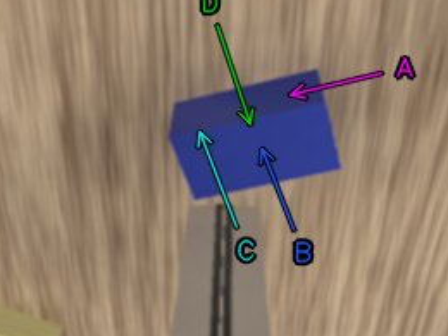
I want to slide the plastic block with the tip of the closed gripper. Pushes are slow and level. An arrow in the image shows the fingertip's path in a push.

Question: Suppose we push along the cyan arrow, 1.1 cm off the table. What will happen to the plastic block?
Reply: It slides, and turns clockwise by about 35° (seen from above).
